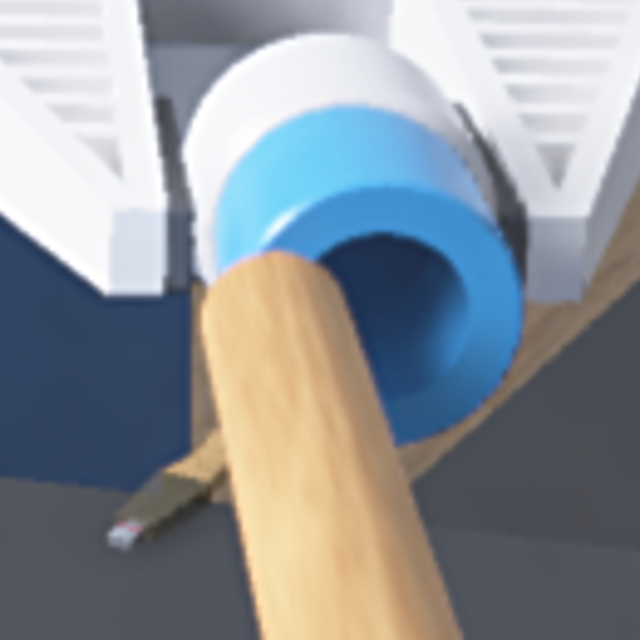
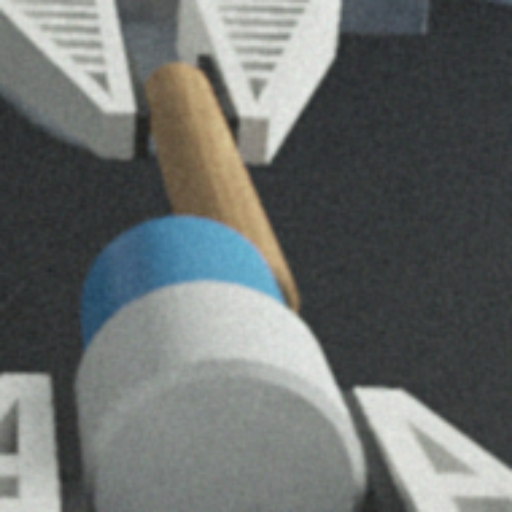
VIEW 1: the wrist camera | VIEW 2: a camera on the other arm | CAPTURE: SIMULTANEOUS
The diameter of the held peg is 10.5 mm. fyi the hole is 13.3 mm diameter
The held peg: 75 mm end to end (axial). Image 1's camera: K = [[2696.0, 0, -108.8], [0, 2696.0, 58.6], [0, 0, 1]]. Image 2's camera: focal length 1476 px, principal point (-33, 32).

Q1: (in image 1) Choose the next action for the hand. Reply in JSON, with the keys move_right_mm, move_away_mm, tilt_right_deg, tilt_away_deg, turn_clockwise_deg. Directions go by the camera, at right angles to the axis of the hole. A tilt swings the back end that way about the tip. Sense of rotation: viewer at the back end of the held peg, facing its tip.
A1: {"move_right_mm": 7.4, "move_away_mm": 2.6, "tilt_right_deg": 0, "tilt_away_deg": 0, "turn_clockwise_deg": 0}
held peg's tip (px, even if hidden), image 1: (272, 316)
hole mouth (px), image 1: (379, 317)
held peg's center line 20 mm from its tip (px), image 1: (302, 424)
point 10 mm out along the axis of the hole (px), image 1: (399, 370)
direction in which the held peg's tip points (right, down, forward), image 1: [0.04, -0.27, 0.96]
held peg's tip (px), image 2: (250, 308)
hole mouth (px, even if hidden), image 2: (178, 306)
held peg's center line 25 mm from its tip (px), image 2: (218, 217)
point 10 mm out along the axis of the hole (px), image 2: (168, 267)
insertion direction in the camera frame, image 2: [-0.03, 0.27, -0.96]
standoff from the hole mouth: 0 mm
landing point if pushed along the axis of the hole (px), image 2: (250, 308)
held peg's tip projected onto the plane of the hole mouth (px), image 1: (272, 315)
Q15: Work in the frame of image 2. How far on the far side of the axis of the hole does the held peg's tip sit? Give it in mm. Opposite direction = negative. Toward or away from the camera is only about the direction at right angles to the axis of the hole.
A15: 3
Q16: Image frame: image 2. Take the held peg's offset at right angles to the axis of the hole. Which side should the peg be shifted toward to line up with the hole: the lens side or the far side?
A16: the lens side
